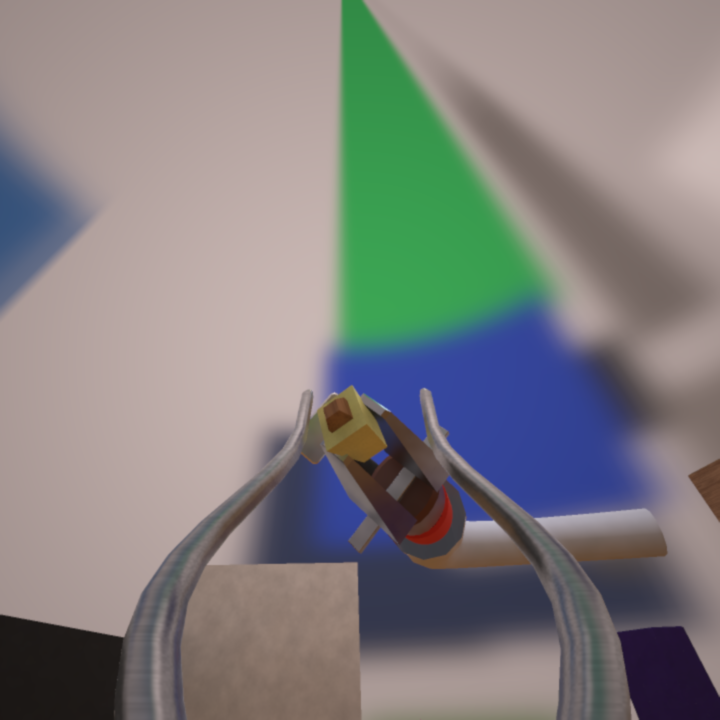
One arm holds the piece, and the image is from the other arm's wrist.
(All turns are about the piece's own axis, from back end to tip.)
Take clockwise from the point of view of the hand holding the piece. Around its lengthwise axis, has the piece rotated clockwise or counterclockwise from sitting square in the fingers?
Counterclockwise

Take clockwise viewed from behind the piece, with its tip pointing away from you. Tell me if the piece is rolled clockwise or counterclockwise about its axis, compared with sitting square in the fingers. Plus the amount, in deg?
Counterclockwise, 27°

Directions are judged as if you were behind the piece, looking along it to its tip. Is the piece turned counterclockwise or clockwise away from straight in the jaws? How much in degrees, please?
Counterclockwise, 27°
